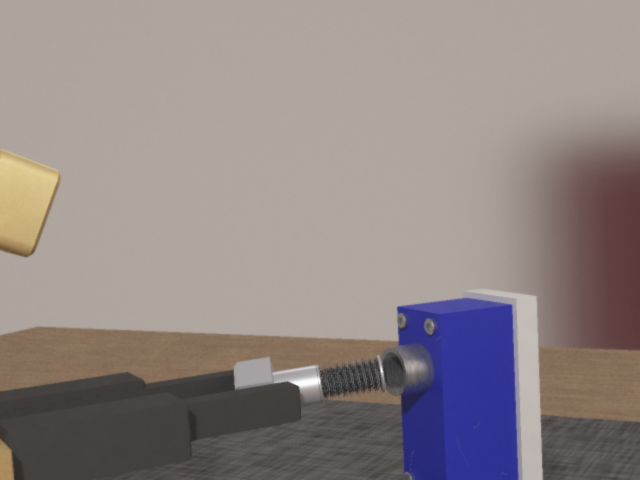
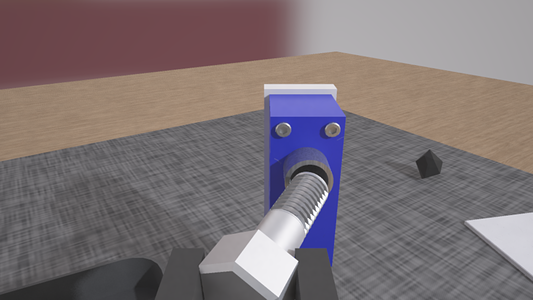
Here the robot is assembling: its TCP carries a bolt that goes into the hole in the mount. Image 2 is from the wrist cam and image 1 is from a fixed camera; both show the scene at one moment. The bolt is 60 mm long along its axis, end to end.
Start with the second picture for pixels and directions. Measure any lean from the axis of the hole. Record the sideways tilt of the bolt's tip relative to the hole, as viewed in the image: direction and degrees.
Right, 27°
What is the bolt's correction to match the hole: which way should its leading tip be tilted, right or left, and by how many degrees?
Left, 27 degrees
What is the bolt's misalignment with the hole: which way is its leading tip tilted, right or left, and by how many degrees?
Right, 27 degrees
